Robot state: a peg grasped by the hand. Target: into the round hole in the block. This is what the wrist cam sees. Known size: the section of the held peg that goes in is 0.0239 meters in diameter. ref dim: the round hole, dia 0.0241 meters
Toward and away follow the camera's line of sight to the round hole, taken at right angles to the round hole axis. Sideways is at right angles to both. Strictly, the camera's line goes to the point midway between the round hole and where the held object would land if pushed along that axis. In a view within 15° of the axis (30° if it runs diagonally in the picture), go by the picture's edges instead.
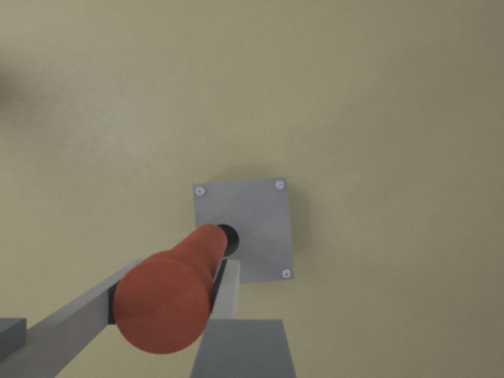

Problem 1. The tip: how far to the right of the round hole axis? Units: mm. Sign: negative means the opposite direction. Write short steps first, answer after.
Tip at (209, 241), round hole at (222, 240)
Gap along the axis ≈ 9.9 mm
Pushed straight in, it lands at (212, 237)
Its miss has a component of 10.6 px left
Scale that way ≈ 1.39 px/mm
Offset = 10.6 / 1.39 = 7.6 mm
Final answer: -7.6
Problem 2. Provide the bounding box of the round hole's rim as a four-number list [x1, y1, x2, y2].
[205, 224, 239, 257]
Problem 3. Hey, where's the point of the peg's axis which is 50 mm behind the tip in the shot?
(180, 281)
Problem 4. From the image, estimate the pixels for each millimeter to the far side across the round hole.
1.4
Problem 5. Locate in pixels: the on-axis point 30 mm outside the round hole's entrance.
(214, 257)
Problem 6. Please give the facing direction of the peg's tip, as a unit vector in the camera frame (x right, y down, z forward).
[-0.01, -0.02, 1.00]
